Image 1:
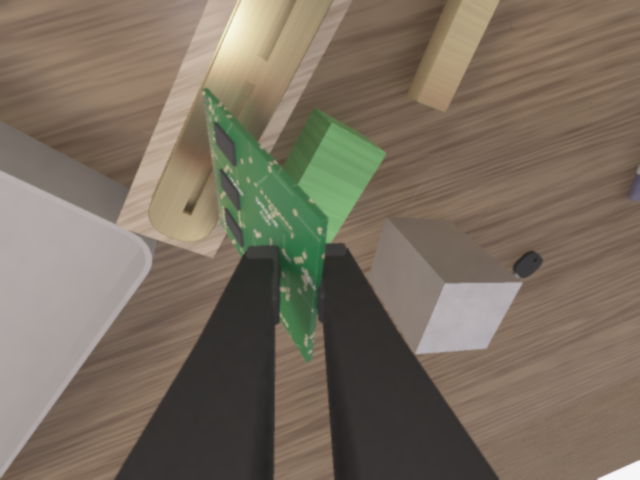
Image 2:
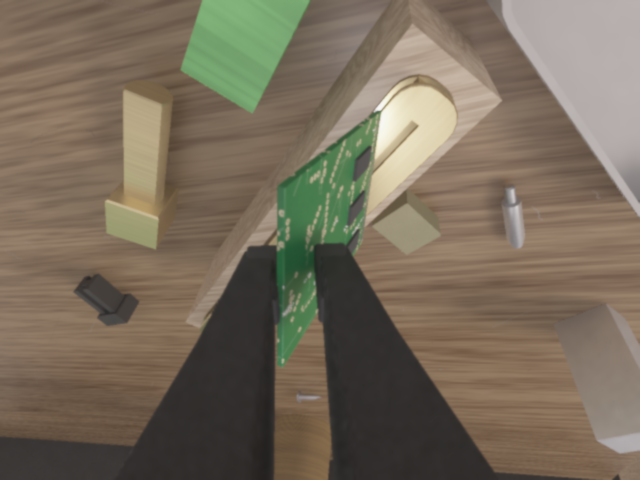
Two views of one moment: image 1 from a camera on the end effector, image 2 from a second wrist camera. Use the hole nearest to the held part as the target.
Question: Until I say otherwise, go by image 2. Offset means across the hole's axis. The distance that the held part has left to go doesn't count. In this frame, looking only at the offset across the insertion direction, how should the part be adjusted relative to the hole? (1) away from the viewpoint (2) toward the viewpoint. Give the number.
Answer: 1
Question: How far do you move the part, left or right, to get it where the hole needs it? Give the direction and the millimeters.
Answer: 1.0 mm left
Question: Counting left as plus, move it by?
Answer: 1.0 mm
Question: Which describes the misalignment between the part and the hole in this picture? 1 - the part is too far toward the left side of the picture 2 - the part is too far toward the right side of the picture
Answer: 2
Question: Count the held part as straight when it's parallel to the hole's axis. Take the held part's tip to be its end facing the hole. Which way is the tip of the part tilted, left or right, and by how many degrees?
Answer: Right, 16 degrees
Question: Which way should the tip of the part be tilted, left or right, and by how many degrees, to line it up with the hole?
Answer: Left, 16 degrees
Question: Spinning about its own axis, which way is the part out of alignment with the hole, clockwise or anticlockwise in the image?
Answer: It's out anticlockwise.
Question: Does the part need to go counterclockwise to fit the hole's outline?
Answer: No
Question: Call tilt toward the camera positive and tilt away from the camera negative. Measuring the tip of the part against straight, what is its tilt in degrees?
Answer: -13°
